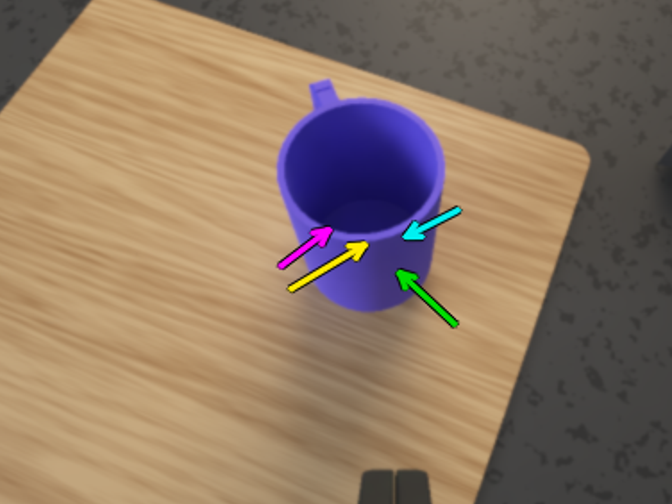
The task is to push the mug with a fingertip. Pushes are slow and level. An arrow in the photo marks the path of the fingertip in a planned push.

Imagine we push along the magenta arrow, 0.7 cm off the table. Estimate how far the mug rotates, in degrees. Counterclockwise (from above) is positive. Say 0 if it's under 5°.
-15
